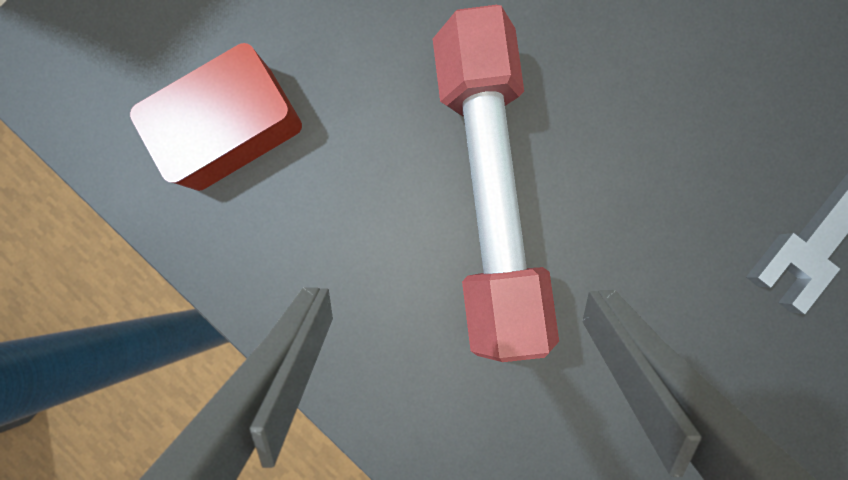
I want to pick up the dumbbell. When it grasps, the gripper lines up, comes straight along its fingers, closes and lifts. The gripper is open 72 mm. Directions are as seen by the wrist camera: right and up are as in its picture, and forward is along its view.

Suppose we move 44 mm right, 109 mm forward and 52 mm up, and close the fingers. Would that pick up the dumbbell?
Yes.
